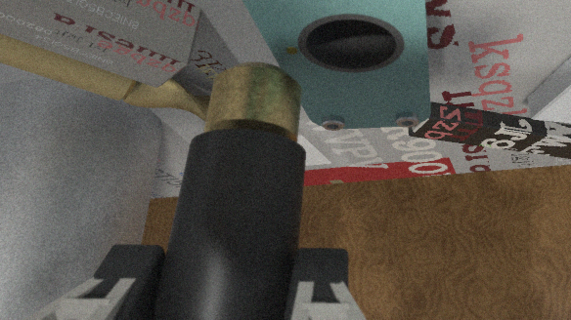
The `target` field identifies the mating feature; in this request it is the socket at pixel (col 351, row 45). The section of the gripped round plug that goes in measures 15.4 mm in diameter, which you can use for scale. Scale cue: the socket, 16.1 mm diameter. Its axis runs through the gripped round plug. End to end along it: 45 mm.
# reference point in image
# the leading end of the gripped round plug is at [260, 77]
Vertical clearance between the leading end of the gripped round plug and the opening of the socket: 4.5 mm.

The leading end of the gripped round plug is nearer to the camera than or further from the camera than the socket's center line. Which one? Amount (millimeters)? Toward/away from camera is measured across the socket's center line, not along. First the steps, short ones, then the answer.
Tip at [260, 77], socket at [351, 45]
Gap along the axis ≈ 4.5 mm
Pushed straight in, it lands at [263, 56]
Its miss has a component of 18.3 px further from the camera
Scale that way ≈ 2.93 px/mm
Offset = 18.3 / 2.93 = 6.2 mm
Answer: further, 6.2 mm

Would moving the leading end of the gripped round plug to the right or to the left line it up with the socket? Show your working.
Tip at [260, 77], socket at [351, 45]
Gap along the axis ≈ 4.5 mm
Pushed straight in, it lands at [263, 56]
Its miss has a component of 86.5 px to the left
Scale that way ≈ 5.55 px/mm
Offset = 86.5 / 5.55 = 15.6 mm
Answer: right

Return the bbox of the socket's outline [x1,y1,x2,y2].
[306, 19, 396, 68]

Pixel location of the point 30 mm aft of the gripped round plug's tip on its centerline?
[234, 254]

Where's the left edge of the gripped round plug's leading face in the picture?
[229, 74]

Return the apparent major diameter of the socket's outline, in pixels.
90 px

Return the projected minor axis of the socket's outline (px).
49 px

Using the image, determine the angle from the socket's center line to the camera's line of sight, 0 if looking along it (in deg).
57°

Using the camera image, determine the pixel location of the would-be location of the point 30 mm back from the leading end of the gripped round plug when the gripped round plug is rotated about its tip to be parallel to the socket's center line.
[234, 254]

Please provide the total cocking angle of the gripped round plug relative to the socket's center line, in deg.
0°
